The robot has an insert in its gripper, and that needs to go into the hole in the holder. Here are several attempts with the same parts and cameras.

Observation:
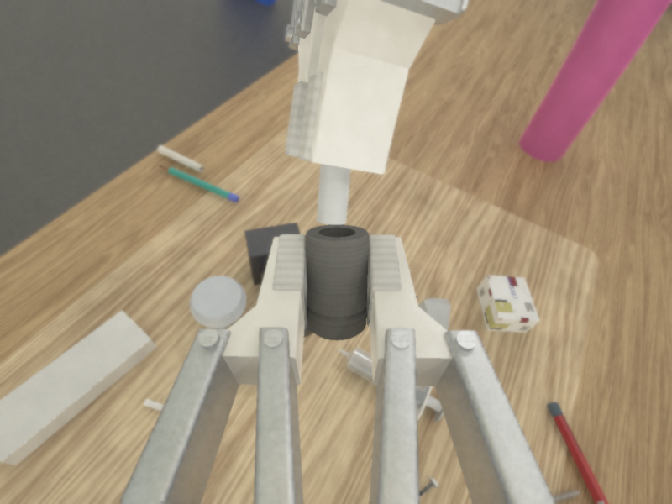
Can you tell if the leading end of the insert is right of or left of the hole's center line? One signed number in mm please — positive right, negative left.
-1.7
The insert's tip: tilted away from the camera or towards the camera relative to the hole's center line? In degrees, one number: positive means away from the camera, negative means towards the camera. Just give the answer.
-3
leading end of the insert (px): (331, 221)

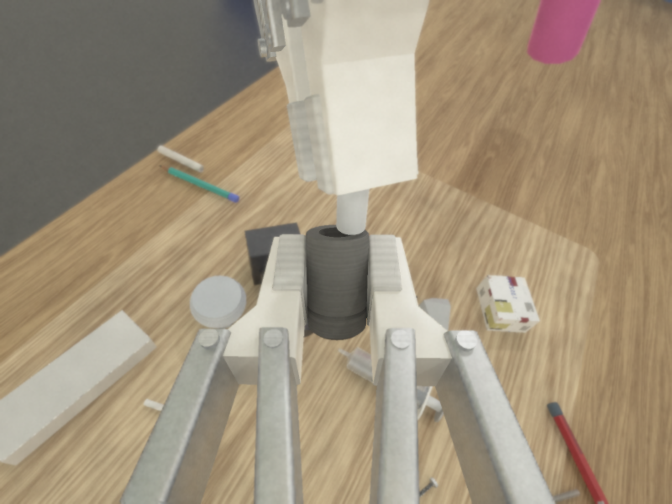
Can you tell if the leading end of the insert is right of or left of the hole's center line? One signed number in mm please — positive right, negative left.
+3.9
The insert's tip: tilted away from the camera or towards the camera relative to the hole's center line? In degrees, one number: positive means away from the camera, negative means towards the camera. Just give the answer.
+24
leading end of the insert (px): (350, 225)

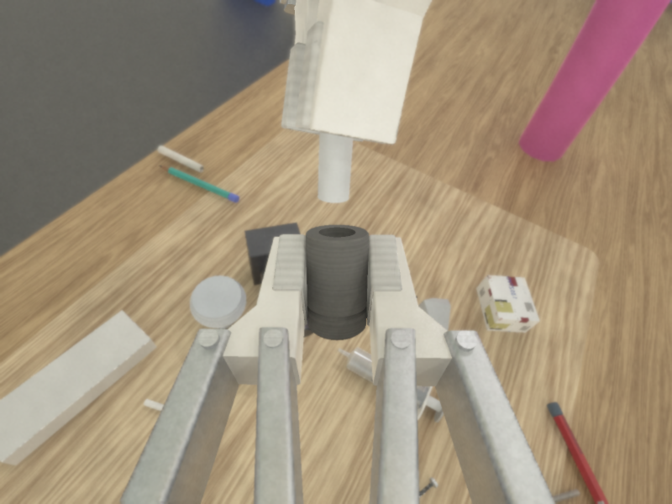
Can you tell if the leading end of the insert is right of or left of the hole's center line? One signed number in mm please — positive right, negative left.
-1.1
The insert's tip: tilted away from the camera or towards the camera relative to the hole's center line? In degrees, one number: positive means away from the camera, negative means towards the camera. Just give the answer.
+10
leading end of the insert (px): (333, 197)

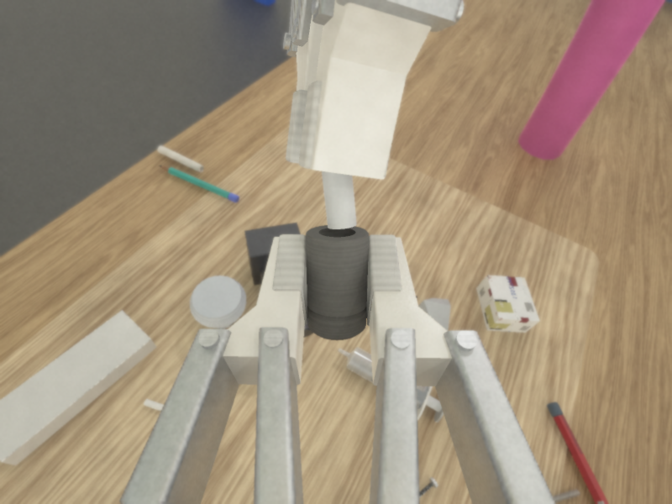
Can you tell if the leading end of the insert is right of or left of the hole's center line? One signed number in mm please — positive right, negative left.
+1.4
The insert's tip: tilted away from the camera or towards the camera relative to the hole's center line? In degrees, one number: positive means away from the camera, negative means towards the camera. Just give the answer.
-2
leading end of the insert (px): (342, 225)

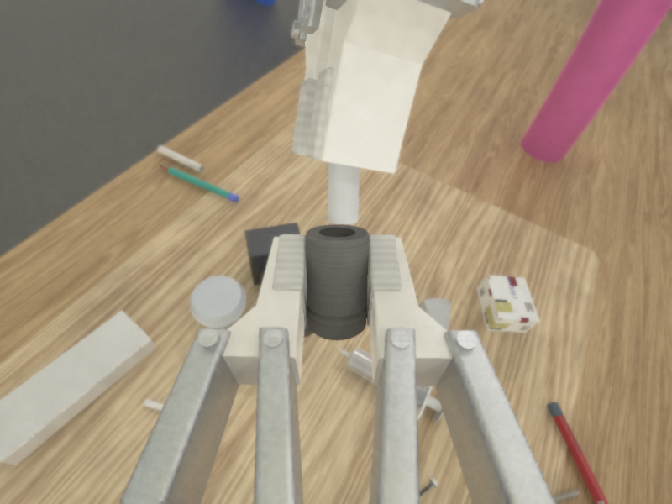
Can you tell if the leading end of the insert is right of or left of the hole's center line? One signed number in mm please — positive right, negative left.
+1.7
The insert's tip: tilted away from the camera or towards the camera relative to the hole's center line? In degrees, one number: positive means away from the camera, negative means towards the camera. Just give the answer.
0
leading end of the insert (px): (343, 220)
